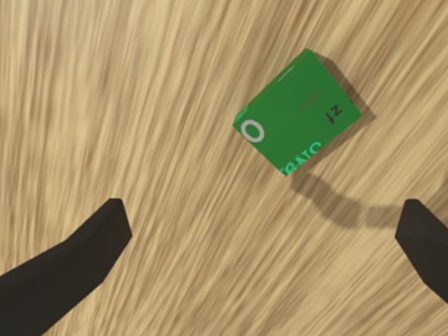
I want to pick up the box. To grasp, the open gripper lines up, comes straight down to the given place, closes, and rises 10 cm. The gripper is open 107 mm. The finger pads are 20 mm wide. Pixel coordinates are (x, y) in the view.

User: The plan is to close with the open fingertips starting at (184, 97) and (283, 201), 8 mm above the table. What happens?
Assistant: The fingers miss it, and close on air.
